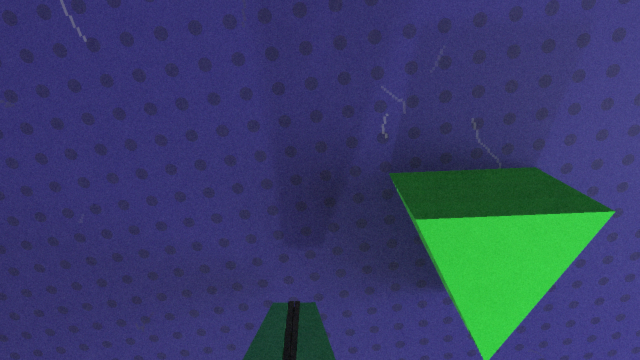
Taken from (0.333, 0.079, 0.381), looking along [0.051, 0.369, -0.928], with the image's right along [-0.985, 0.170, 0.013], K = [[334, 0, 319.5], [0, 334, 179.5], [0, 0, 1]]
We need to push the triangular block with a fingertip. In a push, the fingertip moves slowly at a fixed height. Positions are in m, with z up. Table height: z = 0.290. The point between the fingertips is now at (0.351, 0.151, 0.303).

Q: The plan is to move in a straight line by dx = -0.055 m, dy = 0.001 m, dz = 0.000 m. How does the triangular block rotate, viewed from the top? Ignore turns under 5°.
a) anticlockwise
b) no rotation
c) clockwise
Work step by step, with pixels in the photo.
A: The push goes from (294, 311) to (482, 286).
In the photo, it goes mostly right.
The center of mass is at (476, 239).
The push's line passes below the center of mass.
Pushing right, below the center of mass, turns it counterclockwise.
Answer: a

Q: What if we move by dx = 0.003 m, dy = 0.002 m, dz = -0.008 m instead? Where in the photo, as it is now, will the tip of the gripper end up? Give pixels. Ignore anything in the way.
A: (287, 299)

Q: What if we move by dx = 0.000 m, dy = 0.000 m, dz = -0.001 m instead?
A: (295, 309)

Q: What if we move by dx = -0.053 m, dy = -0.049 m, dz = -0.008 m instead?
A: (459, 116)
